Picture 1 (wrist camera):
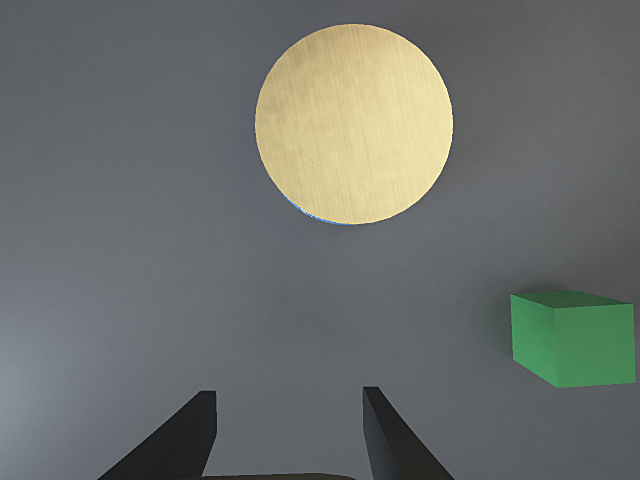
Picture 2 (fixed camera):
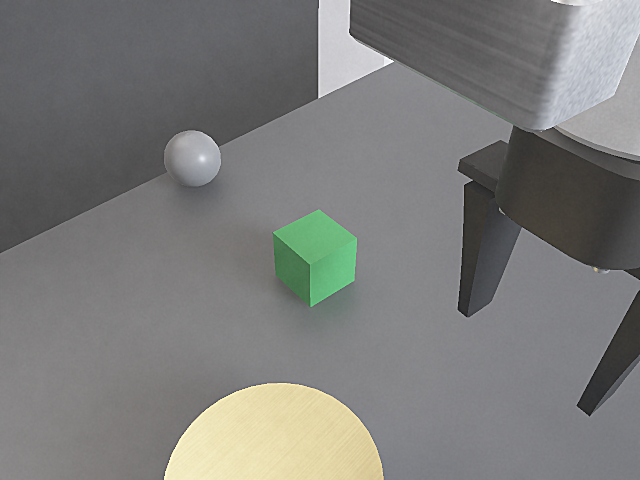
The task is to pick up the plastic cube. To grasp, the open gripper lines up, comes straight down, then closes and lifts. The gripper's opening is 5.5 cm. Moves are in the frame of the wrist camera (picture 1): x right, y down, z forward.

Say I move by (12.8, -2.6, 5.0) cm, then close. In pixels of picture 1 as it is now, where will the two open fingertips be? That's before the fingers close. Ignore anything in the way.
(495, 315) and (600, 313)

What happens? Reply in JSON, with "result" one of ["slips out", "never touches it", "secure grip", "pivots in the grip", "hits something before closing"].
{"result": "secure grip"}

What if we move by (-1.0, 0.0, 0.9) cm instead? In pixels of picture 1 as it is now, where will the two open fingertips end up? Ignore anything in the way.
(198, 401) and (335, 397)

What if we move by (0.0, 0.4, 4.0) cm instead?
(240, 380) and (353, 378)
